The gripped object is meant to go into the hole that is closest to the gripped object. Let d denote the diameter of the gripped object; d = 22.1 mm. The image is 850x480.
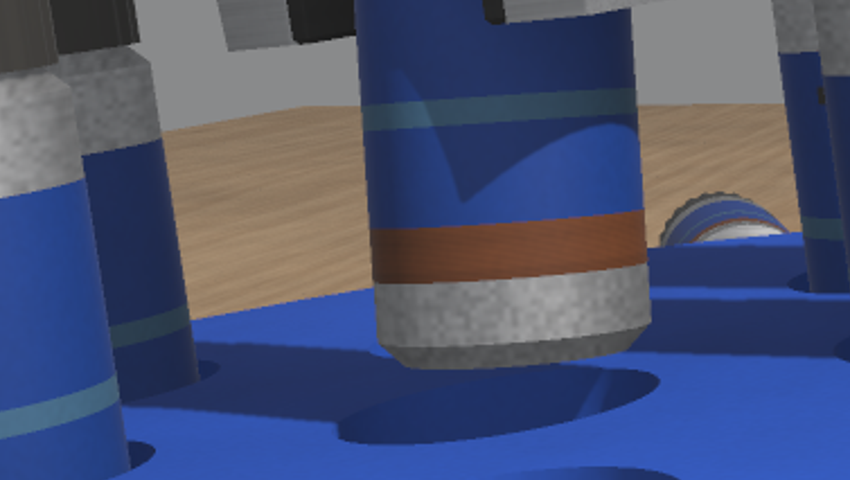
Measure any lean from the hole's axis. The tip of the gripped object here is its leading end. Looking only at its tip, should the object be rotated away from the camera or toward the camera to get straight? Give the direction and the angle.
Away from the camera, 4°
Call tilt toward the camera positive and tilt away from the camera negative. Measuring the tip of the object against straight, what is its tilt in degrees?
+4°
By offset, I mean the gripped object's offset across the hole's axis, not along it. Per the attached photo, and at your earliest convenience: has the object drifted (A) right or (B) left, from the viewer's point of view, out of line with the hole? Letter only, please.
A
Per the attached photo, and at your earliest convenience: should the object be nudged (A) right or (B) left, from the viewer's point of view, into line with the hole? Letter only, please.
B
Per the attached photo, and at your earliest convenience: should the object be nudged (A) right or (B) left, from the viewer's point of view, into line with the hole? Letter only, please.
B
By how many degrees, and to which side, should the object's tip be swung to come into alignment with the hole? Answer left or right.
4 degrees, right
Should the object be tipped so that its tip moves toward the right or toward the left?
Its tip should move toward the right.
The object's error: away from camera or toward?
Away from the camera.
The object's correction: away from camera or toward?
Toward the camera.
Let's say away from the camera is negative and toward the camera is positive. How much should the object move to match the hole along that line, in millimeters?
+1.8 mm
